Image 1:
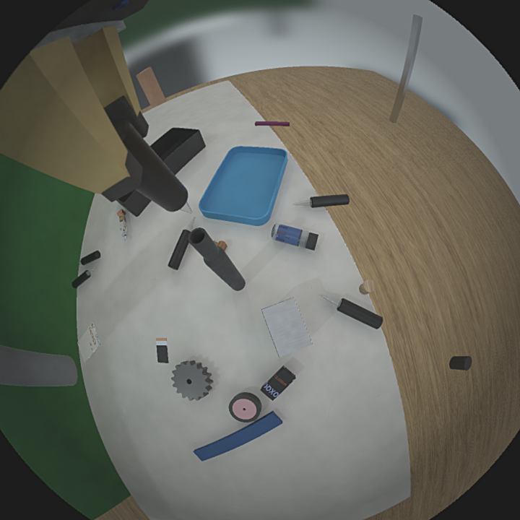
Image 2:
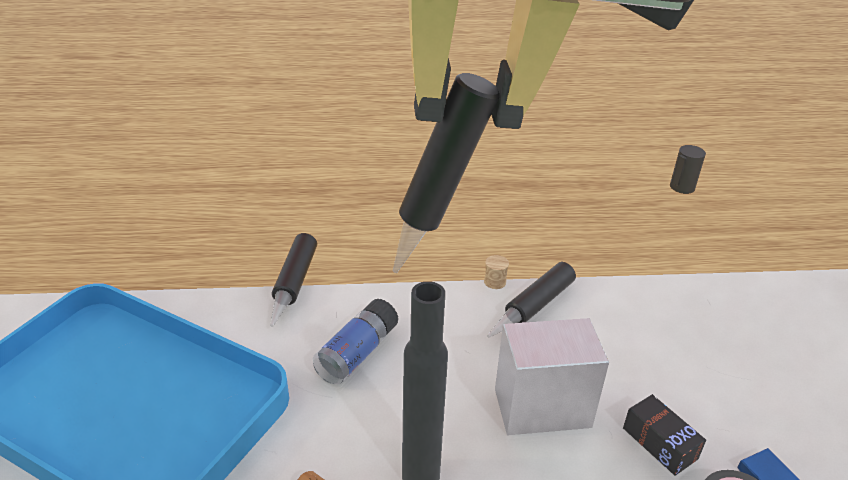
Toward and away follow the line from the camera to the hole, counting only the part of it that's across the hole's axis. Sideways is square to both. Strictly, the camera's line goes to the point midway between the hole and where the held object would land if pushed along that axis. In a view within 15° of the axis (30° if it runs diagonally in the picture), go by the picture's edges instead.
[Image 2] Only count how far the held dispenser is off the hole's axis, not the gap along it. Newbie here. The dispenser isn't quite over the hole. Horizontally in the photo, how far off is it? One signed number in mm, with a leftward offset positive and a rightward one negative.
+13.7 mm
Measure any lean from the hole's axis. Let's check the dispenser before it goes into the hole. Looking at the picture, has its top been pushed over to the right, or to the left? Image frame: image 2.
Right
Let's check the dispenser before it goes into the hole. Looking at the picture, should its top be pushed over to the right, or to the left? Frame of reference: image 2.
Left
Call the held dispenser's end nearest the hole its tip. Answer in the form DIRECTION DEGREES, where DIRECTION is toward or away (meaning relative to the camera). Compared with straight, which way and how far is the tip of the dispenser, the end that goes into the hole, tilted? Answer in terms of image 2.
toward 3
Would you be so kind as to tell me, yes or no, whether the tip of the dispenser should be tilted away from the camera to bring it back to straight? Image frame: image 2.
Yes
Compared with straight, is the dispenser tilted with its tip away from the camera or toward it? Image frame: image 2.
It's tilted with its tip toward the camera.
